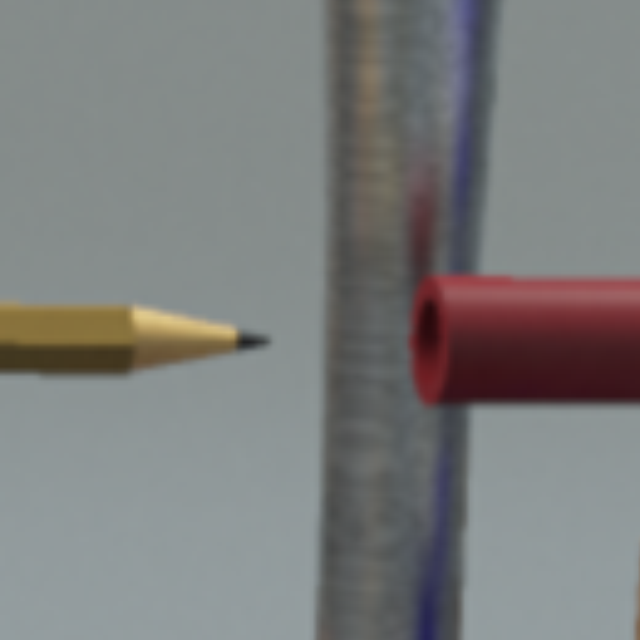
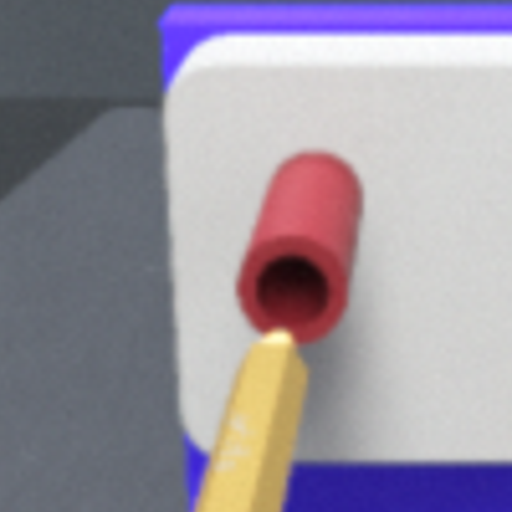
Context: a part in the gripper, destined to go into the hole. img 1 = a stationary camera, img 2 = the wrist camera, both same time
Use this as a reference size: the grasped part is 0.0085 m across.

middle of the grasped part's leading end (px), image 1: (269, 341)
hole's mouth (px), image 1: (428, 341)
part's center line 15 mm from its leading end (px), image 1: (137, 340)
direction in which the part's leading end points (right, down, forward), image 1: [0.94, 0.02, 0.35]
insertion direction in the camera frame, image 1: [0.94, 0.02, 0.35]
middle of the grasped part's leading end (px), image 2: (282, 332)
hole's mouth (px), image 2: (292, 290)
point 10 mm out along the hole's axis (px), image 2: (287, 312)
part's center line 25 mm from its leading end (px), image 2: (266, 396)
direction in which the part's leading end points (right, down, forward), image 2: [0.00, -0.42, 0.91]
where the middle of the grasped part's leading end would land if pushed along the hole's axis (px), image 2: (292, 291)
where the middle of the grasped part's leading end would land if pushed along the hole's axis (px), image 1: (428, 342)
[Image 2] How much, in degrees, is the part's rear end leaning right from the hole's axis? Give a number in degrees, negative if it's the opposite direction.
0
